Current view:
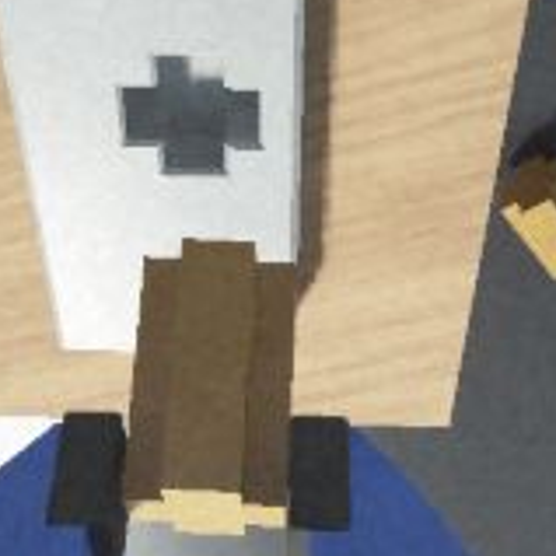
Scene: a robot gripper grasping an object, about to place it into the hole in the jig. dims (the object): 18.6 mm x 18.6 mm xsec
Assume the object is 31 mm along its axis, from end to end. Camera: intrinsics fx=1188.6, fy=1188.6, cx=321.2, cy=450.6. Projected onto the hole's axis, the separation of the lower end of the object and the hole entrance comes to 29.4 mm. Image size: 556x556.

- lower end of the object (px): (222, 275)
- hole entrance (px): (191, 117)
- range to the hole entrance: 17.2 cm
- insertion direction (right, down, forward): [0.00, -0.79, 0.62]
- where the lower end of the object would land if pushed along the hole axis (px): (232, 129)
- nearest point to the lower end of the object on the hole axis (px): (176, 264)
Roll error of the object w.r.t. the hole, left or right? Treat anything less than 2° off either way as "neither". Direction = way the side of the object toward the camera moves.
neither
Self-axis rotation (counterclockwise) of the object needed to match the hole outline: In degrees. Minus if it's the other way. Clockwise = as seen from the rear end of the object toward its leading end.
0
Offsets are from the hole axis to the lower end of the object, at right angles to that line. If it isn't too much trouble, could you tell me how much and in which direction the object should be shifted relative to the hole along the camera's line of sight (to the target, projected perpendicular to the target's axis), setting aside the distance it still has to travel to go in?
1 mm toward the camera
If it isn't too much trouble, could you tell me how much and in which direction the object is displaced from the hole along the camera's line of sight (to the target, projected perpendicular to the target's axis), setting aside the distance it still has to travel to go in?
1 mm away from the camera
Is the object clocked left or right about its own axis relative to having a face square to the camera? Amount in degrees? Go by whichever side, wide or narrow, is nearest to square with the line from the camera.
left, 5°
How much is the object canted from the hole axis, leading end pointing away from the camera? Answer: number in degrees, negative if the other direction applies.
-20
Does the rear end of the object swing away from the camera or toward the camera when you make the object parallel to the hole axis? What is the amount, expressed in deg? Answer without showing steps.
toward, 20°
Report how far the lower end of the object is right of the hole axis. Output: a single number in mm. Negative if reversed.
+6
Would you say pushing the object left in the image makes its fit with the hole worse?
No
